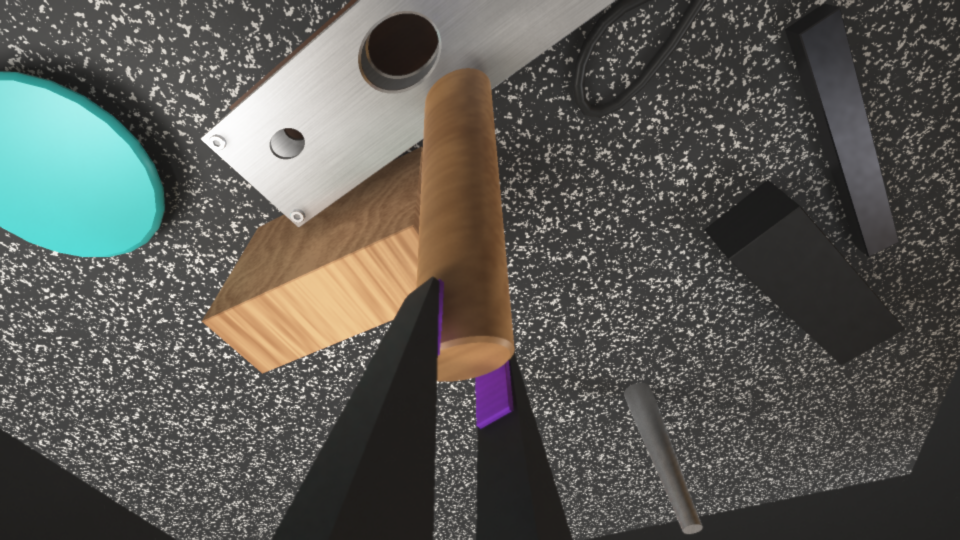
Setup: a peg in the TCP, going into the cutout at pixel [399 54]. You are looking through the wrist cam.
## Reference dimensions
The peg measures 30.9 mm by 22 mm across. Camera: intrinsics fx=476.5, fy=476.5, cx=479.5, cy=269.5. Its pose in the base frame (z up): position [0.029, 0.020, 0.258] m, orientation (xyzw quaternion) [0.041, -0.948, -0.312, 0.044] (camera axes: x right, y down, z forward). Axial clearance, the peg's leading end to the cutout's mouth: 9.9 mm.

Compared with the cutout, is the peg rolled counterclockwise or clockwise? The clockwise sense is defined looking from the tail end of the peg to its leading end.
counterclockwise
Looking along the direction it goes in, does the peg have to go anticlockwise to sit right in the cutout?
No
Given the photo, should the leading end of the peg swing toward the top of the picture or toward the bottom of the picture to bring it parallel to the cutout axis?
down
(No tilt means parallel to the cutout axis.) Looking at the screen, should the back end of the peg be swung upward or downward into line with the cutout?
upward
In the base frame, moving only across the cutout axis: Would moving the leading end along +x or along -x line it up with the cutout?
+x
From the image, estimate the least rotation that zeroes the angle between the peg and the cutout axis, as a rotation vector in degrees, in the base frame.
[18, 1, 0]
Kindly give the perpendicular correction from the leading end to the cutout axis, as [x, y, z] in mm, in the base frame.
[24.5, -11.7, 0.0]
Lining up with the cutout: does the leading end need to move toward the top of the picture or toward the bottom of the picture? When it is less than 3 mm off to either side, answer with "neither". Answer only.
up
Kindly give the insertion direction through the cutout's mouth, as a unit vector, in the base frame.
[0.00, 0.00, -1.00]
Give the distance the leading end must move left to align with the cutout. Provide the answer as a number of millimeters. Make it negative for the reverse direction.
23
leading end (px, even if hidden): (457, 95)
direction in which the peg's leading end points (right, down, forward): [-0.04, -0.81, 0.58]
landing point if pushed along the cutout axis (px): (457, 88)
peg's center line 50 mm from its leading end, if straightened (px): (460, 141)
